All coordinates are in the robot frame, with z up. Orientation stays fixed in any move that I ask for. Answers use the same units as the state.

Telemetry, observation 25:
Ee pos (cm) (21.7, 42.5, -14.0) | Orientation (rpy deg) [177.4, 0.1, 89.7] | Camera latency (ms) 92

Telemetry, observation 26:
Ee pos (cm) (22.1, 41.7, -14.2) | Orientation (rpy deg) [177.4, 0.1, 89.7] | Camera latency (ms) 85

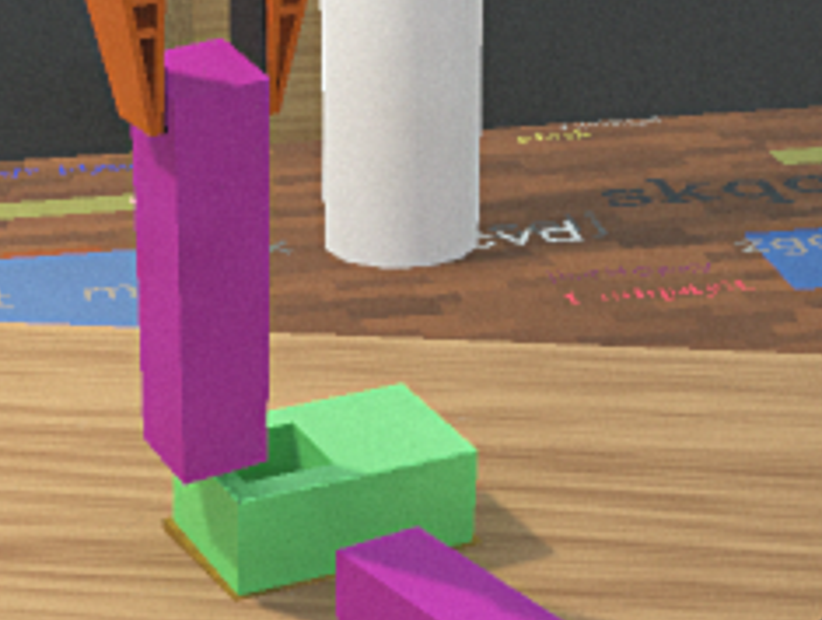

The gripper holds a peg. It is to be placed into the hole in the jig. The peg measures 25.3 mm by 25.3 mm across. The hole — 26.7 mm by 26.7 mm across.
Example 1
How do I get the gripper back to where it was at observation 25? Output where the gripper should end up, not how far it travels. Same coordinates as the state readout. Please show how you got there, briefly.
Now at (22.1, 41.7, -14.2)
Move by (-0.4, 0.8, 0.2)
x: 22.1 - 0.4 = 21.7
y: 41.7 + 0.8 = 42.5
z: -14.2 + 0.2 = -14.0
Answer: (21.7, 42.5, -14.0)
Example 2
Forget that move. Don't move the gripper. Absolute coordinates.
(22.1, 41.7, -14.2)
